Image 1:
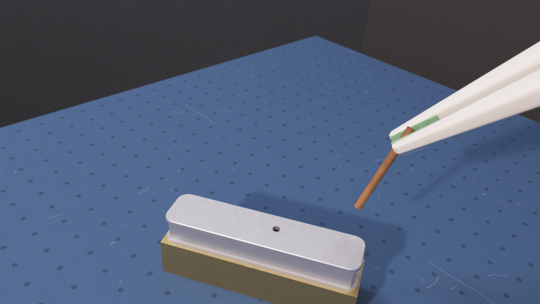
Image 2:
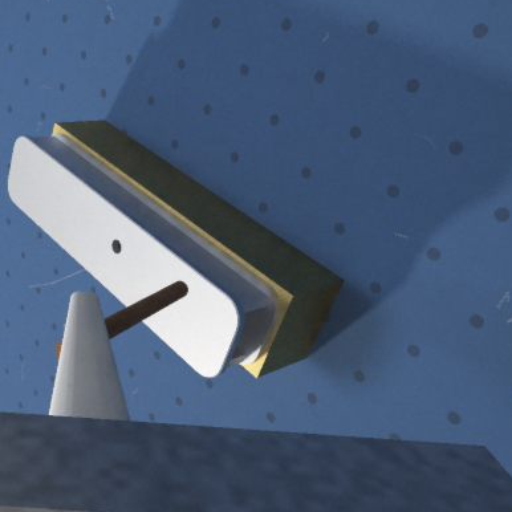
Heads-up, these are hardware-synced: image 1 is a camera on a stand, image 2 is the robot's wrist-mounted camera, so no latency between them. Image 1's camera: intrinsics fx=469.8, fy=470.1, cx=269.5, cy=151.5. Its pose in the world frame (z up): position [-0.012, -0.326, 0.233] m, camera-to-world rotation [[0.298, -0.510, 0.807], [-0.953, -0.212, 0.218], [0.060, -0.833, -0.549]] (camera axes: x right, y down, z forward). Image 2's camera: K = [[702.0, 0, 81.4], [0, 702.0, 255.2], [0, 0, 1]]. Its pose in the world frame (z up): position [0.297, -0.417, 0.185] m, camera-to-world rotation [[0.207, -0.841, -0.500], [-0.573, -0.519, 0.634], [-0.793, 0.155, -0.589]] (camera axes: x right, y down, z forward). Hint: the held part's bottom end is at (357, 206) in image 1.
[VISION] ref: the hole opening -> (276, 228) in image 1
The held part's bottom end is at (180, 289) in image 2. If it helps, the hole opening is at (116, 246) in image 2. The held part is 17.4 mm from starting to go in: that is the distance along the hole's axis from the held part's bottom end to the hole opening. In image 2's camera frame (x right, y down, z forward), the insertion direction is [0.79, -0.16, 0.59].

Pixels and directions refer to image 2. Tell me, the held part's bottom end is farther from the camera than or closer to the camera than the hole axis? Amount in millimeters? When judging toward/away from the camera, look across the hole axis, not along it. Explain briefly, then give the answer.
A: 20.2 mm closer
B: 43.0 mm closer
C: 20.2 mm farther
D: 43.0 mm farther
Image 2: leading end at (180, 289), hole at (116, 246)
Image 1: leading end at (357, 206), hole at (276, 228)
Let g be the gap along the axis, d the offset away from image 2's camera, and s the offset downward in image 2
s ≈ 15.7 mm
In image 2 it looks -14.0 mm out along the axis: 0.78 g + 0.63 d - 0.03 s = -14.0
In image 1 it looks 16.8 mm out along the axis: 0.74 g - 0.31 d - 0.6 s = 16.8
Solving: g = 17.4 mm, d = -43.0 mm
=> B

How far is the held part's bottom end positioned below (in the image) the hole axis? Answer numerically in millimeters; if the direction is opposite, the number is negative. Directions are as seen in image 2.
15.7

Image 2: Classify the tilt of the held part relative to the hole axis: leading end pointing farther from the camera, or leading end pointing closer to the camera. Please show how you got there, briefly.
If it were straight, the held part would be seen about 47° from end-on
It's seen about 27° from end-on
Its back end leans 47 - 27 = 20° closer to the camera, so its leading end points farther from the camera
=> farther

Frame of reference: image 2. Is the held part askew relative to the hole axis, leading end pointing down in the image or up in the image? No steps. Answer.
up
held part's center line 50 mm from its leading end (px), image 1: (405, 137)
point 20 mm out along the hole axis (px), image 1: (278, 202)
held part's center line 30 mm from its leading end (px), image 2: (126, 318)
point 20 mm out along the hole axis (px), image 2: (66, 256)
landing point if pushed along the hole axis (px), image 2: (226, 277)
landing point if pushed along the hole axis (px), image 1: (352, 229)

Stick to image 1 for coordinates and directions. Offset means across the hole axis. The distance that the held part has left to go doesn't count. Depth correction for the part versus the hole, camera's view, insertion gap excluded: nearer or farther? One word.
nearer

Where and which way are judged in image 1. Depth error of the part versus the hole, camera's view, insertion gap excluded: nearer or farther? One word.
farther
